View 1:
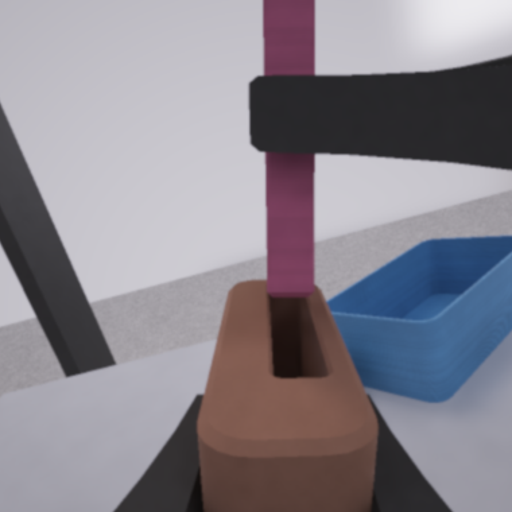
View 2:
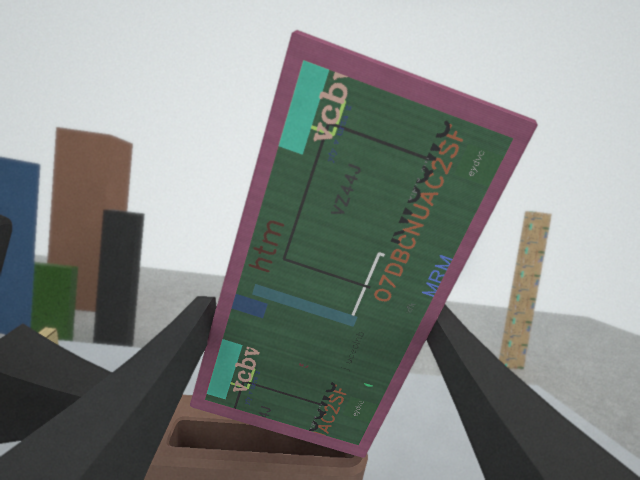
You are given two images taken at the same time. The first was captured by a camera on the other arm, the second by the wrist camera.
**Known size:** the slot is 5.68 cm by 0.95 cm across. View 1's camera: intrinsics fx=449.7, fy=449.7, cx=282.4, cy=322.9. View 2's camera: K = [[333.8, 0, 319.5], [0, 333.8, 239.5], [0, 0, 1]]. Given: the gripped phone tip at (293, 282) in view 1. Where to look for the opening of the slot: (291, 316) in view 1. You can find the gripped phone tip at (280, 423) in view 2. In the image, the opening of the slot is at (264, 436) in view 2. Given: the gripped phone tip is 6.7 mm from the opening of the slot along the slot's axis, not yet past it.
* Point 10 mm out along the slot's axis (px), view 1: (291, 273)
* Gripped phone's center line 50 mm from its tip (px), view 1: (292, 41)
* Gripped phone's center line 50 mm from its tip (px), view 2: (334, 286)
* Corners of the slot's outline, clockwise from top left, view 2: (178, 417), (350, 430), (354, 456), (166, 444)
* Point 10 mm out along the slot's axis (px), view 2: (267, 412)
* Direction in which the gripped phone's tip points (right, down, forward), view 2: [-0.32, 0.90, 0.30]
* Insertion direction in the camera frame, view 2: [-0.14, 0.93, 0.33]
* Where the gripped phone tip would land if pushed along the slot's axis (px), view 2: (277, 439)
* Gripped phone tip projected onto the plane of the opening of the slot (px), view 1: (293, 310)
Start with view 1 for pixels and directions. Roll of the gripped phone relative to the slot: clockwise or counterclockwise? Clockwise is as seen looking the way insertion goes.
Clockwise
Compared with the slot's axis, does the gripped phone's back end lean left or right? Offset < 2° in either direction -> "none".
none
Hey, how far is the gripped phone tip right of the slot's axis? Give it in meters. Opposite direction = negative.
+0.0005
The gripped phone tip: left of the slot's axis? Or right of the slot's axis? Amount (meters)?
Right, 0.0005 m
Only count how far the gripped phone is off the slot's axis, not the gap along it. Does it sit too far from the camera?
Yes.
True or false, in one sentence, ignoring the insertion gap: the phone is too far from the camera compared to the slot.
True, it is too far from the camera.
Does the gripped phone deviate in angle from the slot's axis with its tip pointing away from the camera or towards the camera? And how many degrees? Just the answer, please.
Towards, 11°
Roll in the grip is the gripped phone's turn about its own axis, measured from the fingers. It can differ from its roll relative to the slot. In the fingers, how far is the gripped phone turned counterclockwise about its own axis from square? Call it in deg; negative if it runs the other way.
-2
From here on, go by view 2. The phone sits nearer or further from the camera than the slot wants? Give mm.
Nearer, 0.7 mm.
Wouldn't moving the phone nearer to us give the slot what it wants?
No
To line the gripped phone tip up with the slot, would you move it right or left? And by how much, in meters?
Left, 0.0042 m
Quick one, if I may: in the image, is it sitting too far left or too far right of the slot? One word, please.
right
